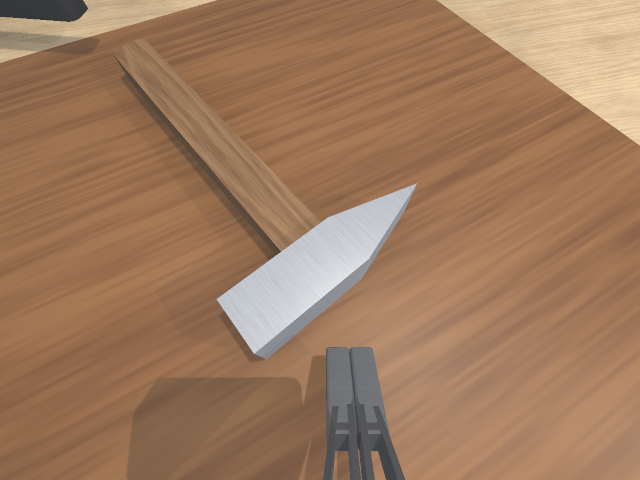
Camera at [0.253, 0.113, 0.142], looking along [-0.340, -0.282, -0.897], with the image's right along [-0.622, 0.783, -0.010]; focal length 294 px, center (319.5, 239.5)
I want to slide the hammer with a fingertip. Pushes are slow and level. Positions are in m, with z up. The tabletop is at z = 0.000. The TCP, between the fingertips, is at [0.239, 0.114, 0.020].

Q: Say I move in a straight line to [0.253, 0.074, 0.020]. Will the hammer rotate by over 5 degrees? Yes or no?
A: Yes
